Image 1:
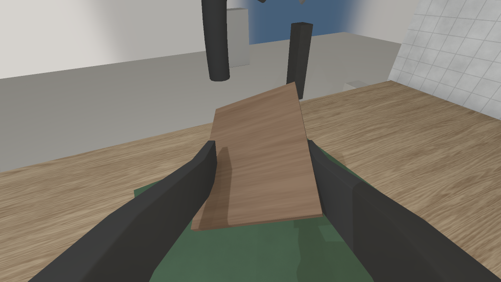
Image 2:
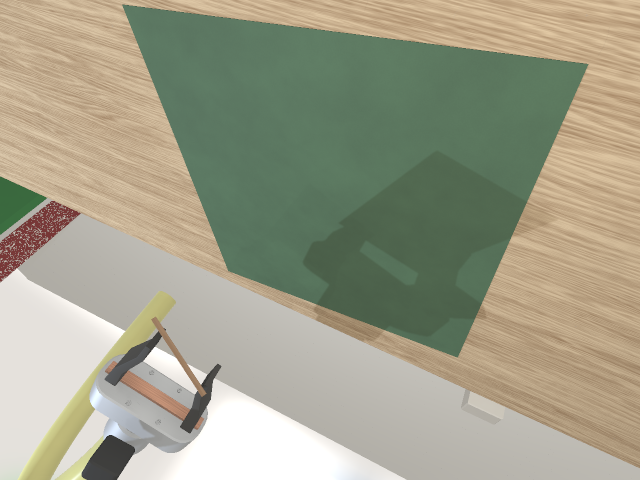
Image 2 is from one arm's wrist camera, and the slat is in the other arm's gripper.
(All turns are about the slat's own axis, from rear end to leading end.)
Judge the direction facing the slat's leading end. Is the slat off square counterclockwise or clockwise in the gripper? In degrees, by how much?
Clockwise, 21 degrees
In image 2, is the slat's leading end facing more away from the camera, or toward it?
Toward
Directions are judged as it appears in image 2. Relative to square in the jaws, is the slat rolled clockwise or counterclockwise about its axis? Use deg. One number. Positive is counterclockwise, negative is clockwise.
-21
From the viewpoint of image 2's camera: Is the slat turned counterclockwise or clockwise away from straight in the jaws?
Clockwise
